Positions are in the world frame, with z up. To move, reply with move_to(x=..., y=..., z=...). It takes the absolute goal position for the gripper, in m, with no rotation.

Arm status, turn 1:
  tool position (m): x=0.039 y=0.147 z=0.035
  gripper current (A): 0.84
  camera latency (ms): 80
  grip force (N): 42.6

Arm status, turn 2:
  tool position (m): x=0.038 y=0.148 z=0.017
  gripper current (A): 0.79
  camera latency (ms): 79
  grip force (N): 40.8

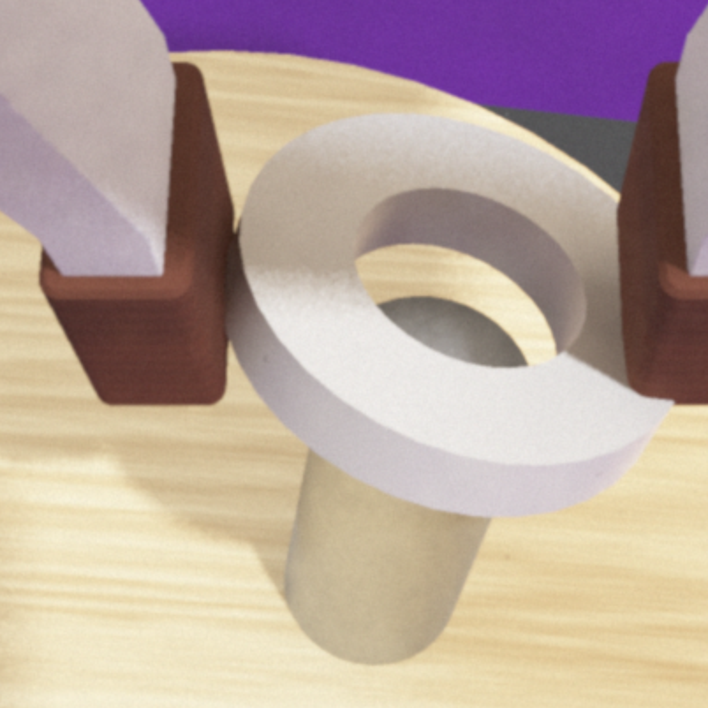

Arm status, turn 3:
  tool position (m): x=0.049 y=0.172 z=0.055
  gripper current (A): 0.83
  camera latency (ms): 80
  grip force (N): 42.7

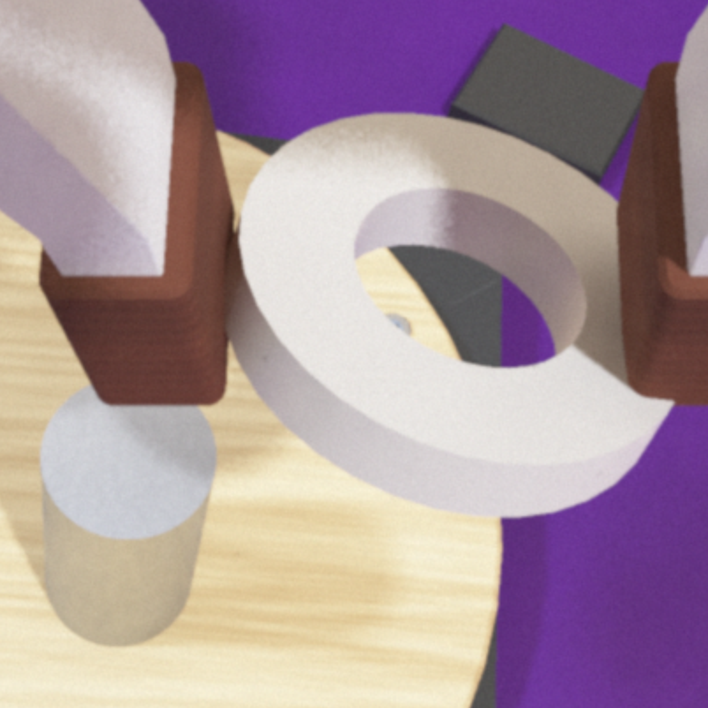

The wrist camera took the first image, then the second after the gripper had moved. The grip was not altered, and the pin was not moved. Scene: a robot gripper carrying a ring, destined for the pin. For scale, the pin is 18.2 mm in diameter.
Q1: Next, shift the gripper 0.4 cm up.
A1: move_to(x=0.049, y=0.172, z=0.059)

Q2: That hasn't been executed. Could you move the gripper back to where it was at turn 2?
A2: move_to(x=0.038, y=0.148, z=0.017)
